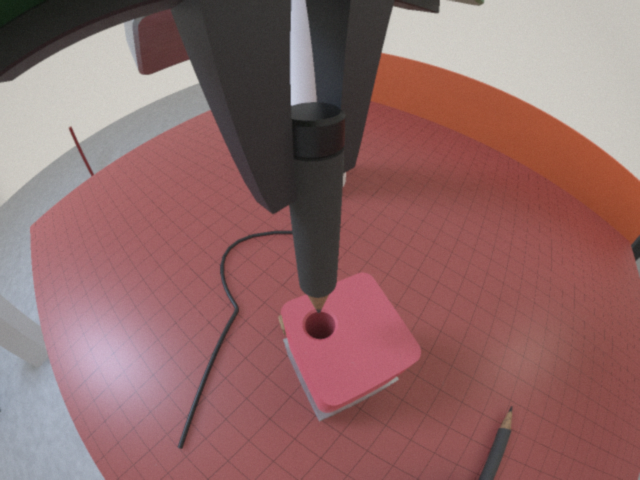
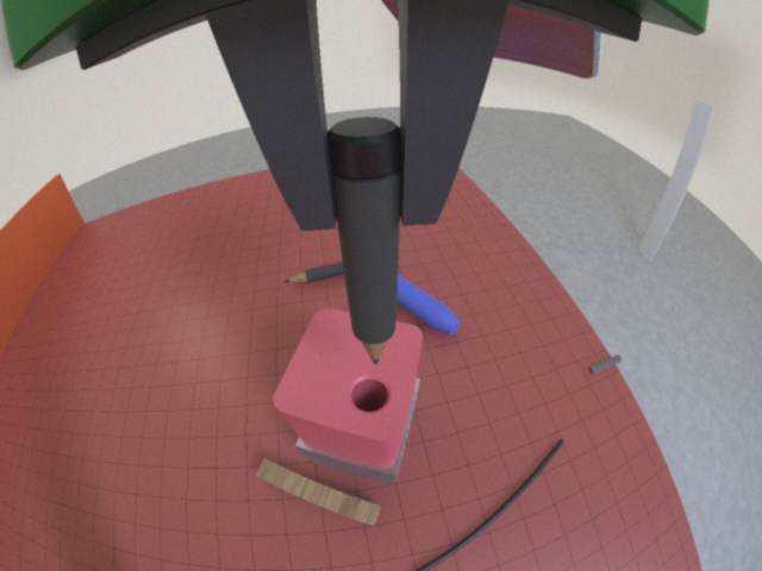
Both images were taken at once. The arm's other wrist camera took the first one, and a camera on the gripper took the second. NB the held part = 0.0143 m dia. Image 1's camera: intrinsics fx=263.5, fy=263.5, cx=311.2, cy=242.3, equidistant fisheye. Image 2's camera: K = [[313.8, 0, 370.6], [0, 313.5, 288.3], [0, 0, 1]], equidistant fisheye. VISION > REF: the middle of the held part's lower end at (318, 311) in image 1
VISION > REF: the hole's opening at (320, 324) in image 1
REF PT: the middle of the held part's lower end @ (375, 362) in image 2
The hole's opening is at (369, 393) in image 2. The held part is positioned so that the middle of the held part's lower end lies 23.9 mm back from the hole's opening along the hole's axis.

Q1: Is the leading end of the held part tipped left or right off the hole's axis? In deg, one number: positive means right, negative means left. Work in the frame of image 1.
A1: 2
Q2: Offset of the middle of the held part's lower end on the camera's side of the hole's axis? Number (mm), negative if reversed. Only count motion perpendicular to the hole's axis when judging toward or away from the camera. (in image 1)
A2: 4.0
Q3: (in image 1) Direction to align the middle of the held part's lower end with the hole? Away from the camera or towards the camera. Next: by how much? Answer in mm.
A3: 4.0 mm away
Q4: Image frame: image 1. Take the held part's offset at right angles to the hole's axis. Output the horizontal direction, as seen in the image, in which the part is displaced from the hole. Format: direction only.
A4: left
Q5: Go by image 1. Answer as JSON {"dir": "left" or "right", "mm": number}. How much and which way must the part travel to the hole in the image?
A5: {"dir": "right", "mm": 1.1}
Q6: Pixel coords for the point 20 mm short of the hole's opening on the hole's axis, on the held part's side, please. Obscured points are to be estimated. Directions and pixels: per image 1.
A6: (321, 307)
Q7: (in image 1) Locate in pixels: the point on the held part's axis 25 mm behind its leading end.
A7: (317, 281)
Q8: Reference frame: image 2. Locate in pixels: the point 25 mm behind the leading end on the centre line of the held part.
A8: (373, 326)
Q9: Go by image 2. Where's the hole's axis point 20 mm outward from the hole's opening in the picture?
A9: (367, 372)
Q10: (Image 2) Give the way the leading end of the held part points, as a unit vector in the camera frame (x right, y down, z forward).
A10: [0.04, 0.67, 0.74]
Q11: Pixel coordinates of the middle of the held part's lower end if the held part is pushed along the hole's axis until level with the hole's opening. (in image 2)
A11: (377, 389)
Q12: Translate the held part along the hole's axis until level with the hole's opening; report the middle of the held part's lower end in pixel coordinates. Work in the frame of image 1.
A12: (317, 330)
